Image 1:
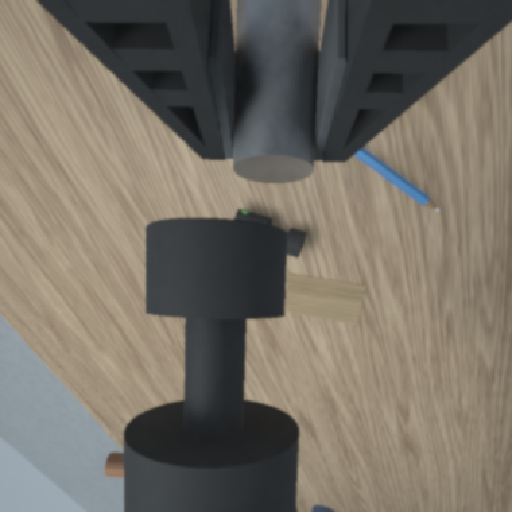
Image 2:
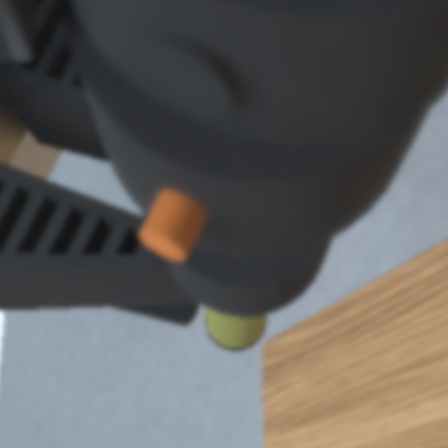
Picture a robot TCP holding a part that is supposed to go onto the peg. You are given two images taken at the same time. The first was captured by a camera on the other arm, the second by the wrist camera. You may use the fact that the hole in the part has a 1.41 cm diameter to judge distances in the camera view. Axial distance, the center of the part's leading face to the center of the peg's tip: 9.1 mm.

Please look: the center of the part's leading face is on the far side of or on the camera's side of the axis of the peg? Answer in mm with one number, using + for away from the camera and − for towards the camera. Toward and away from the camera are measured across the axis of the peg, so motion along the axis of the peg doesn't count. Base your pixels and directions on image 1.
5.6
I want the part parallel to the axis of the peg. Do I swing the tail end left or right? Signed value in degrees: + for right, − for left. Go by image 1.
0
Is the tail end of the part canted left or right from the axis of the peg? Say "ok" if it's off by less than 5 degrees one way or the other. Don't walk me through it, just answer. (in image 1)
ok
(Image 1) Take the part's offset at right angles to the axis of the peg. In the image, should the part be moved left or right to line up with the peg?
Right
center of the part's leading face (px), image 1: (218, 231)
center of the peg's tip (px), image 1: (273, 170)
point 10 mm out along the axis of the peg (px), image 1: (270, 233)
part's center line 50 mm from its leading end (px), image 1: (212, 494)
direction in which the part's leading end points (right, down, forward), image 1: [0.03, -0.99, -0.10]
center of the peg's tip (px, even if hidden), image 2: (242, 199)
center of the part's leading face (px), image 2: (245, 238)
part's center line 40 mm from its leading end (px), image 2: (257, 83)
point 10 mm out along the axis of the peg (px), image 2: (243, 170)
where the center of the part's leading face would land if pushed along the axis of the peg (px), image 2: (244, 259)
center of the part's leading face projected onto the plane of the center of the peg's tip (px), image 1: (219, 179)
